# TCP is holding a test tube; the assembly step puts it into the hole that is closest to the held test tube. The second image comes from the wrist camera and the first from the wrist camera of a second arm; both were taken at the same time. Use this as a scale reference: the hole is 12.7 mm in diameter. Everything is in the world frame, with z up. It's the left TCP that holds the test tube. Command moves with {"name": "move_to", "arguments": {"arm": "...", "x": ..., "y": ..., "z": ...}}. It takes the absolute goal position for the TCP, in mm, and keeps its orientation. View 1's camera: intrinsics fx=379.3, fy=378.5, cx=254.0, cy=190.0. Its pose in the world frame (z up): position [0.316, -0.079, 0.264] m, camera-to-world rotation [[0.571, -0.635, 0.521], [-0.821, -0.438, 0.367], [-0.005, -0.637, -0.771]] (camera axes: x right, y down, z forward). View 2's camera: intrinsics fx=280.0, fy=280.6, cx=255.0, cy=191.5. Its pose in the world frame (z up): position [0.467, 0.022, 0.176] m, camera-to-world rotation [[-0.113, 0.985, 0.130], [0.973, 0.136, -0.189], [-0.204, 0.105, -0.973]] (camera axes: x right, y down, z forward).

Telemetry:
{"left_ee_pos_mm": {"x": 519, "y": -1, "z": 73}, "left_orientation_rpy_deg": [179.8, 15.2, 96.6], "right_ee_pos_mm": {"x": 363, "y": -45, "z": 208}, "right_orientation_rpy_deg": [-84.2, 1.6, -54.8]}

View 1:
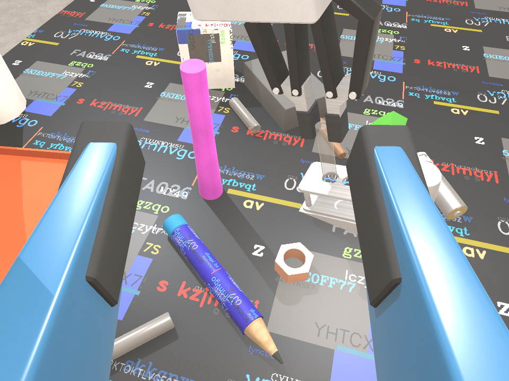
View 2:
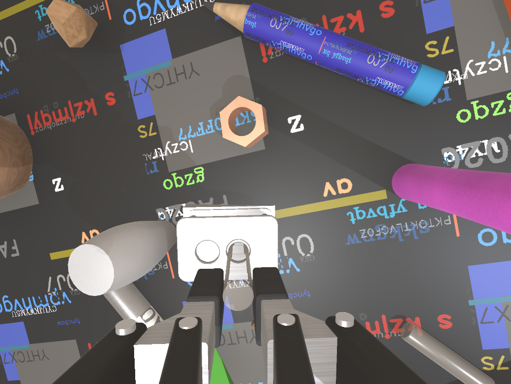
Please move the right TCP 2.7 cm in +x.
{"name": "move_to", "arguments": {"arm": "right", "x": 390, "y": -45, "z": 208}}
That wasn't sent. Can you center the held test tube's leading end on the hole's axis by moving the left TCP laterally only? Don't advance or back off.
{"name": "move_to", "arguments": {"arm": "left", "x": 519, "y": -1, "z": 73}}
